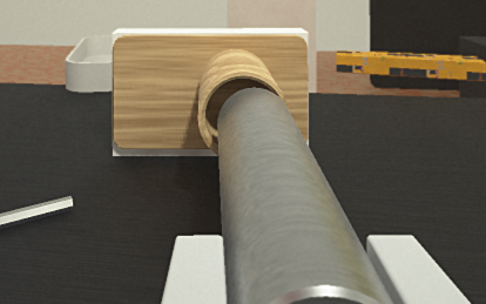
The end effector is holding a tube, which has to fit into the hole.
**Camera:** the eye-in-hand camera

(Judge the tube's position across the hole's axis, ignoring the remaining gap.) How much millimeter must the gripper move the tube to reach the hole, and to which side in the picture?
3 mm to the left
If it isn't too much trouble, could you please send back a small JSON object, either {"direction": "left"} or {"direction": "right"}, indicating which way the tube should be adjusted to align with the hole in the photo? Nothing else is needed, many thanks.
{"direction": "left"}
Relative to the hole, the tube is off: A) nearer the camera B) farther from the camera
B
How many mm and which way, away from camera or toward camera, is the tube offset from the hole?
3 mm away from the camera.
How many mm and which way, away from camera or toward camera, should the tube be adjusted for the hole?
3 mm toward the camera.
